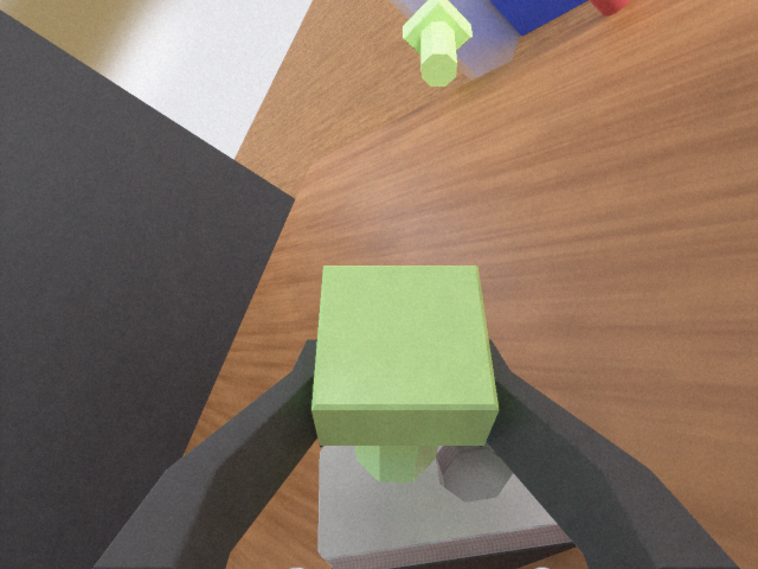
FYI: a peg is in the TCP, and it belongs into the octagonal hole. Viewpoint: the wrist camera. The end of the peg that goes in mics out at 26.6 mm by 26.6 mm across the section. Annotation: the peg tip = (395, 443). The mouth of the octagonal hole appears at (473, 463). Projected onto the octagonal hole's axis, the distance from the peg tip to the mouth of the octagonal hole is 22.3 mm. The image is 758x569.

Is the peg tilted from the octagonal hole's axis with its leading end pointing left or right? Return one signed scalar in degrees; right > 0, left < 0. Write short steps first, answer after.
Leading end at (395, 443)
50 mm back along its center line: (399, 373)
If it were straight, that would be at (356, 358)
The difference has a component of 36.6 px right
At about 3.66 px/mm, that's 36.6 / 3.66 = 10.0 mm
Its rear end leans asin(10.0 / 50) = 12° that way, so its leading end points left
Final answer: -12

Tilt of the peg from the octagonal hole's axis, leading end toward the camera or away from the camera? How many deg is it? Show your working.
If it were straight, the peg would be seen about 30° from end-on
It's seen about 21° from end-on
Its rear end leans 30 - 21 = 9° toward the camera, so its leading end points away from the camera
Final answer: 9° away

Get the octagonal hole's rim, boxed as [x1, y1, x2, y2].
[436, 428, 512, 501]

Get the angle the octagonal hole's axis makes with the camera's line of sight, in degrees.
25

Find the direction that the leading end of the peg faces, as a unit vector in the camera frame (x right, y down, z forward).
[0.00, 0.61, 0.79]

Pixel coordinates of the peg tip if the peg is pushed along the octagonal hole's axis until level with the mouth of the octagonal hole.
(408, 471)
